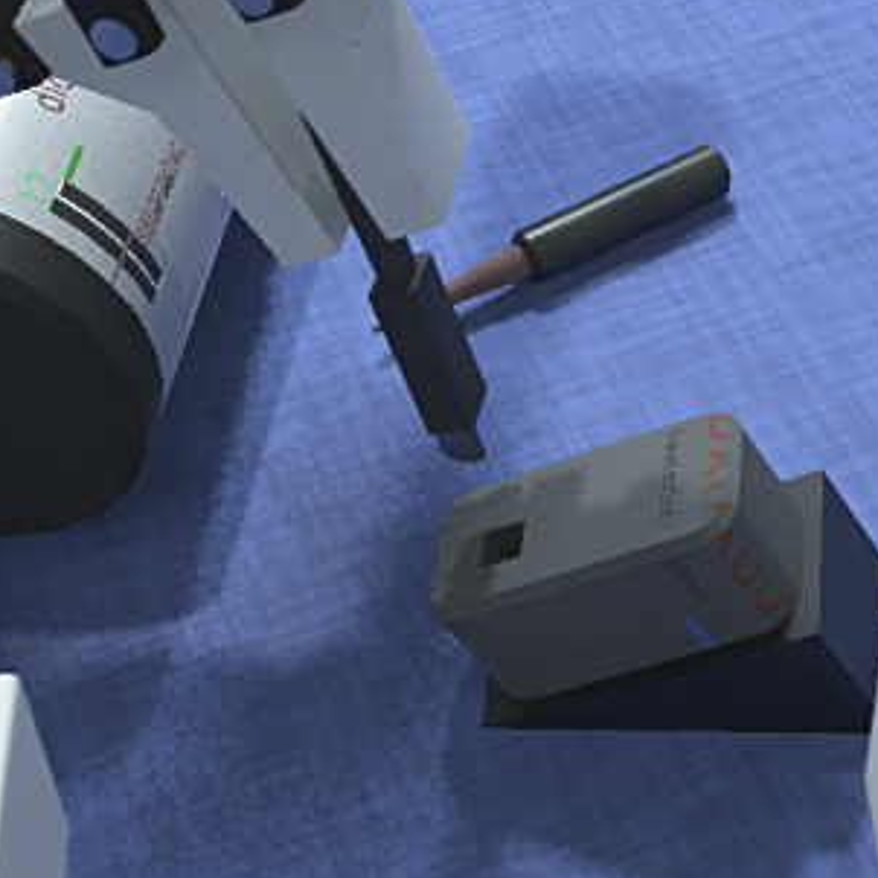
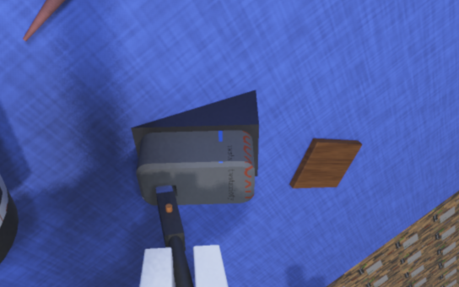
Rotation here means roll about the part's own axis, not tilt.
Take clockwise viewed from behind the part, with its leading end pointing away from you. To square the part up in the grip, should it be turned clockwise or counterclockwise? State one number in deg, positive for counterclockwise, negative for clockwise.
0
